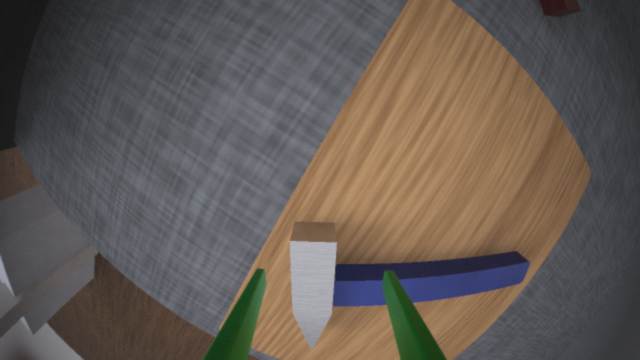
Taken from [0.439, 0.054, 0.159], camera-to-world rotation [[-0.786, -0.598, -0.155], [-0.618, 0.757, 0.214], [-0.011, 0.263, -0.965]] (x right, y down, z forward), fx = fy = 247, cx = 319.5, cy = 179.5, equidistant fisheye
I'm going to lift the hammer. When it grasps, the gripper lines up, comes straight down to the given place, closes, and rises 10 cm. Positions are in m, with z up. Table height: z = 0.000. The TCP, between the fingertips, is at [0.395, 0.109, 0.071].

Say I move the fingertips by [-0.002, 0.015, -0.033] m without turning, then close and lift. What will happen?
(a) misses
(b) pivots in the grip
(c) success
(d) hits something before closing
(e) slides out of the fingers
a

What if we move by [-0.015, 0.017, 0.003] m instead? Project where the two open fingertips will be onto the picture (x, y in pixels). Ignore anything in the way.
[273, 315] and [381, 316]

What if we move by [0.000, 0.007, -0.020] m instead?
[266, 262] and [365, 264]

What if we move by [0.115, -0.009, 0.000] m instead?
[97, 115] and [177, 102]

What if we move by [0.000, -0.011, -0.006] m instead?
[280, 255] and [396, 256]

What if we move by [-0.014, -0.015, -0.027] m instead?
[313, 242] and [408, 241]

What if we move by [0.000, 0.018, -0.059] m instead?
[269, 240] and [346, 242]

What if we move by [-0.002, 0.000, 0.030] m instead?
[254, 328] and [402, 328]
